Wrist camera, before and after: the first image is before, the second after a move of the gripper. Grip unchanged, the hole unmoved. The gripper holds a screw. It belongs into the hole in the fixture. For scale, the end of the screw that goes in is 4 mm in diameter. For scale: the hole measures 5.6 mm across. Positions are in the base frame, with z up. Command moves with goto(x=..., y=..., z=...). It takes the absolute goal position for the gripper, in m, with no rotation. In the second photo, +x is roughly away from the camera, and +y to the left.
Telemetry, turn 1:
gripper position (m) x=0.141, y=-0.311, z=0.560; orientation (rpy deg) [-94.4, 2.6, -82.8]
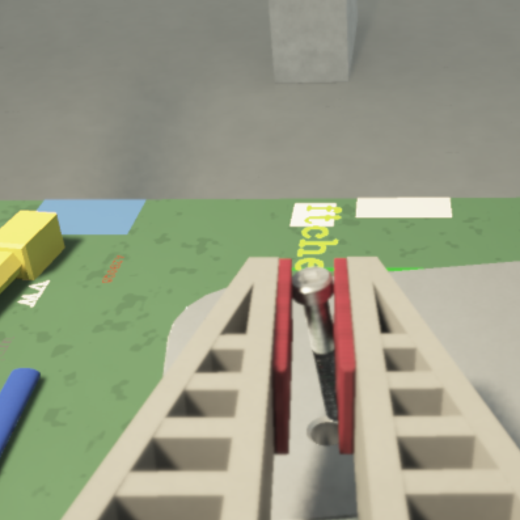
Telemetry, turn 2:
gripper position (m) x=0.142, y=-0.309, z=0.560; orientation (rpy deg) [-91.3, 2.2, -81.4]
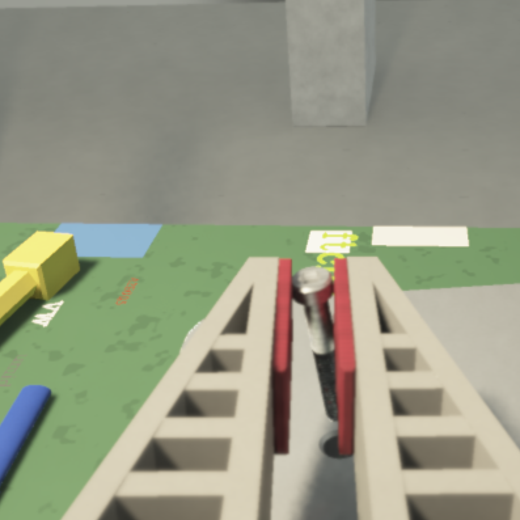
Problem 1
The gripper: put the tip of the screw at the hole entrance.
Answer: goto(x=0.140, y=-0.309, z=0.556)
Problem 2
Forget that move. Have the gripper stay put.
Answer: goto(x=0.142, y=-0.309, z=0.560)
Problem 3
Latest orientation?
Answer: [-91.3, 2.2, -81.4]
